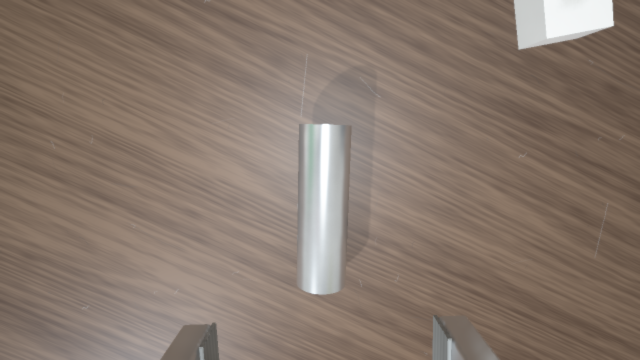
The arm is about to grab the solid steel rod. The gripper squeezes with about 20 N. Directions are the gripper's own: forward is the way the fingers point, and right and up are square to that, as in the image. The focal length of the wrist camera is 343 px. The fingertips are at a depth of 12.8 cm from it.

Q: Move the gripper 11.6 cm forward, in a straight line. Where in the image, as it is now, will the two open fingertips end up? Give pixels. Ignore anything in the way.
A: [265, 242] and [378, 239]

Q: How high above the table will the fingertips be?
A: 5.5 cm

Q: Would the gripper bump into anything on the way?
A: No.

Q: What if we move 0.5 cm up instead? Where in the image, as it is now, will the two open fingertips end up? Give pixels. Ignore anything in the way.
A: [217, 333] and [432, 326]

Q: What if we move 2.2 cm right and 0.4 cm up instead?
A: [275, 332] and [490, 325]

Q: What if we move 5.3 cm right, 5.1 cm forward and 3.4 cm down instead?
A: [350, 340] and [499, 335]

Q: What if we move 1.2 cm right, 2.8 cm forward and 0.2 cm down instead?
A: [263, 309] and [439, 303]

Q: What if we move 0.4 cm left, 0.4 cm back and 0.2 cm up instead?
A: [204, 347] and [424, 339]

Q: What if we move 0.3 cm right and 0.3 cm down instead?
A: [225, 351] and [439, 344]

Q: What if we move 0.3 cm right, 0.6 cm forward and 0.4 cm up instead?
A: [229, 325] and [434, 318]
